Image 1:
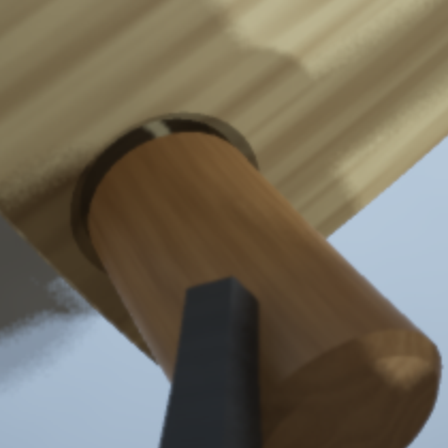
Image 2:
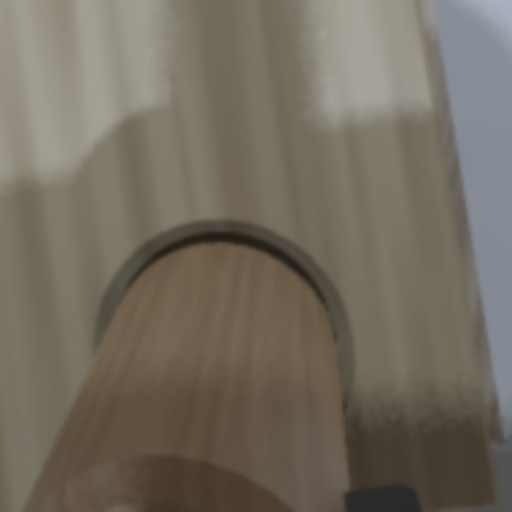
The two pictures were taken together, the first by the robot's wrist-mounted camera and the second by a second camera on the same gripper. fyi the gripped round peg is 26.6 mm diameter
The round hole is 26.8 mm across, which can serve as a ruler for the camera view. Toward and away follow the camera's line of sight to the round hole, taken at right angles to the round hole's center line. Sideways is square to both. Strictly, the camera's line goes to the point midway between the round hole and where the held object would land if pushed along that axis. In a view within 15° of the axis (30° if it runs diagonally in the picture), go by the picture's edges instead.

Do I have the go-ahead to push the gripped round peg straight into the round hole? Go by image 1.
Yes. It's lined up and straight, so slide it straight in.
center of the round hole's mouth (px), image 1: (168, 202)
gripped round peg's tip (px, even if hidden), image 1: (169, 203)
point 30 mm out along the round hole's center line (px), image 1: (260, 324)
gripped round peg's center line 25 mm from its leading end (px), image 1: (242, 301)
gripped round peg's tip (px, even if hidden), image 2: (222, 353)
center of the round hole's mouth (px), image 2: (222, 352)
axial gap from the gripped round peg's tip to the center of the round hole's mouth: 0.2 mm
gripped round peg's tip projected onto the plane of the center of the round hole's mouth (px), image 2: (222, 352)
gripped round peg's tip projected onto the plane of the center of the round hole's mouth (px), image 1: (168, 202)
